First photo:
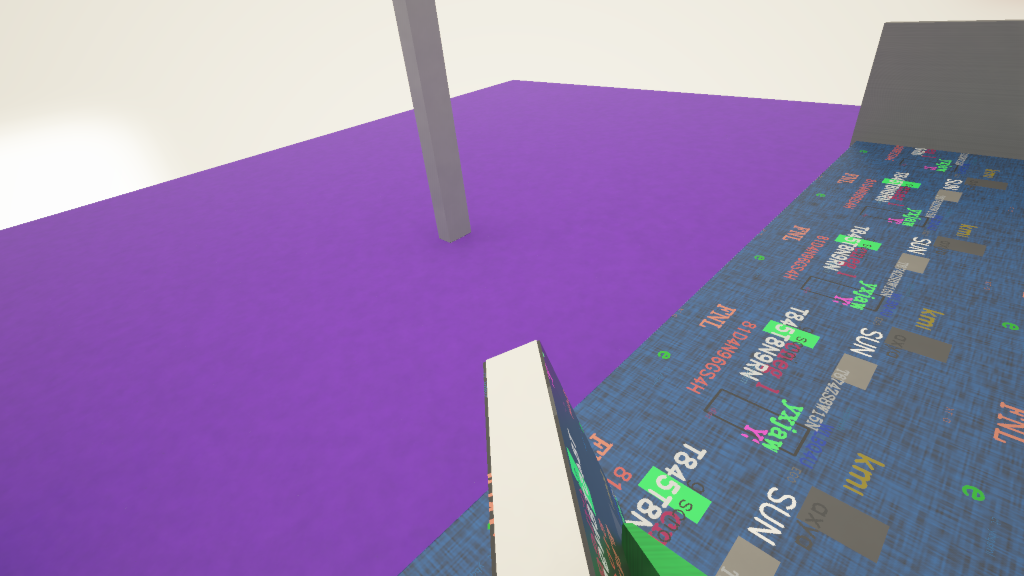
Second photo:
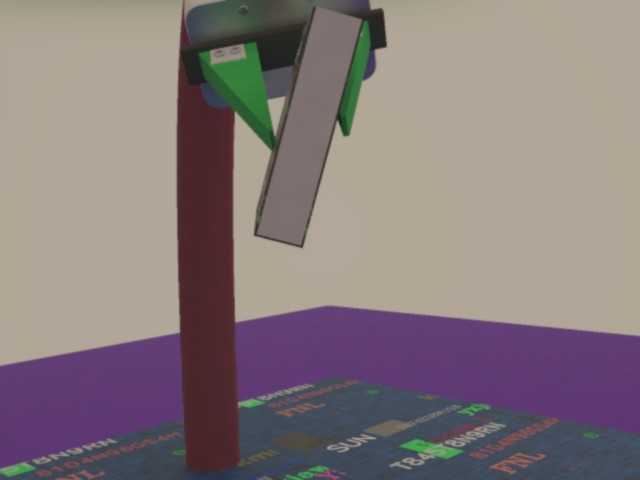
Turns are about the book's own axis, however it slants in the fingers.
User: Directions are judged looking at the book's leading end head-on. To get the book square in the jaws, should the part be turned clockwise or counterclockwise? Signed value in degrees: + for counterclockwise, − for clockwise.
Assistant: 26.2
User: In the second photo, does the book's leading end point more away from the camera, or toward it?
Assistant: Toward
